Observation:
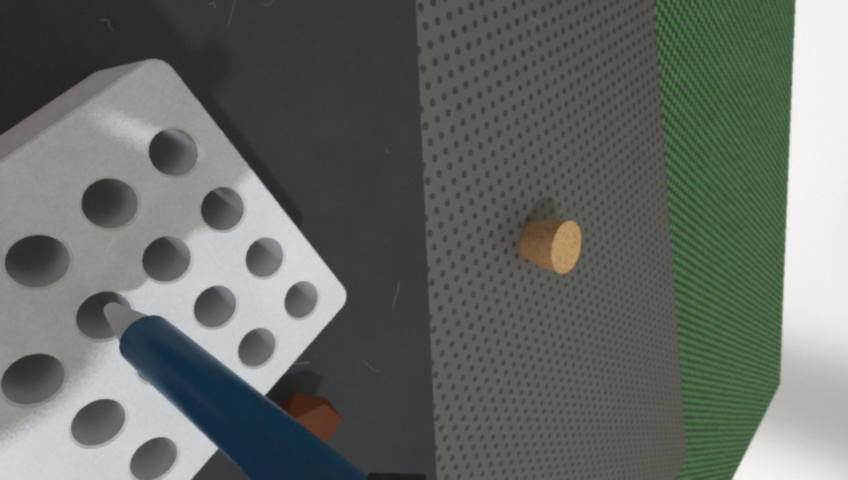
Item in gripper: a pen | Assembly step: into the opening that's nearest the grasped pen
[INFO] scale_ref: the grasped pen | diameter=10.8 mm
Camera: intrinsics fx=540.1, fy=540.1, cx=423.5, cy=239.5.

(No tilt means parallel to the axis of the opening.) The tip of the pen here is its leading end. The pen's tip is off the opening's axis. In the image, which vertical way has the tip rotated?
Up
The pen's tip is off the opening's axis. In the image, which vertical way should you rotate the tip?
Down
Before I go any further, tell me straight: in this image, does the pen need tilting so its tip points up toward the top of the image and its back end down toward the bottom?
No
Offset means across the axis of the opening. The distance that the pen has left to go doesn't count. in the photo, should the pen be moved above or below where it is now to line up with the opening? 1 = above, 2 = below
2
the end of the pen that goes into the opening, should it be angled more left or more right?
right
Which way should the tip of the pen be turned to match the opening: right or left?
Right
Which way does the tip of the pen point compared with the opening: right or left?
Left
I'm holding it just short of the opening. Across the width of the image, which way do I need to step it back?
To the right.
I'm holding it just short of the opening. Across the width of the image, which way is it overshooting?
To the left.
